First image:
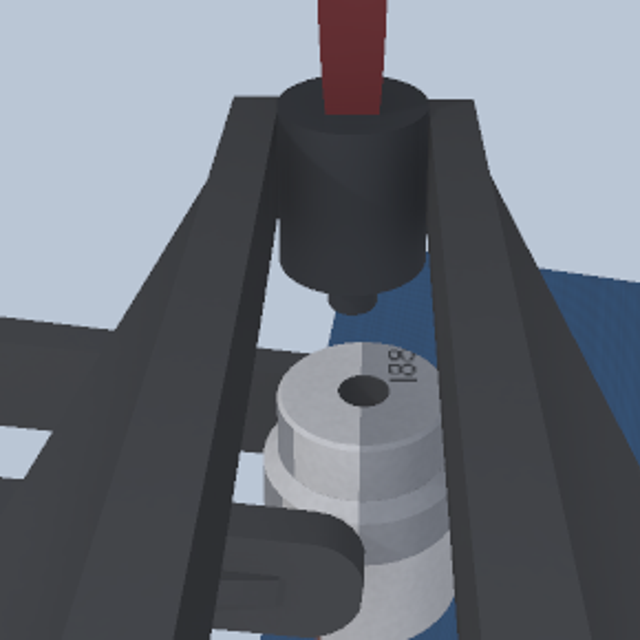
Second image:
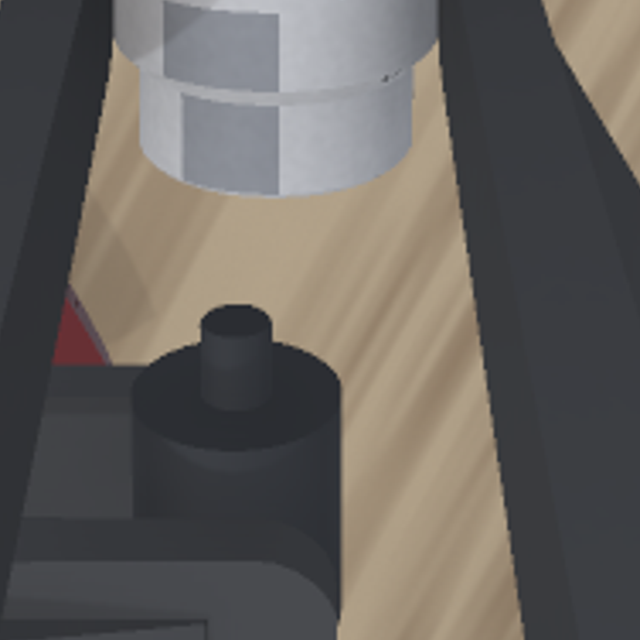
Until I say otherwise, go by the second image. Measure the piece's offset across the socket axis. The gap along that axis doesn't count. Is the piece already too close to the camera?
Yes
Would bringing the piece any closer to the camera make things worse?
Yes
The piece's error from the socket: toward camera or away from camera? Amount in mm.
Toward camera, 1.1 mm.
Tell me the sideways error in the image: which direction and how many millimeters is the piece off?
Left, 2.7 mm
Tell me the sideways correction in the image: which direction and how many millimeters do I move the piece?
Right, 2.7 mm
